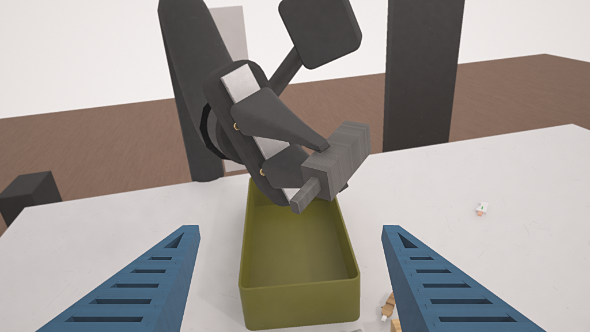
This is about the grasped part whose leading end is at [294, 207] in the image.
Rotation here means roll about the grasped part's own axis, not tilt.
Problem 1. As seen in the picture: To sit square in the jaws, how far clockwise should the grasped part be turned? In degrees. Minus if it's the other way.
-19
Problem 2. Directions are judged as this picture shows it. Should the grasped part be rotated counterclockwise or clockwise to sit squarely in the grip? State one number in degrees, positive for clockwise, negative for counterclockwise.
-19
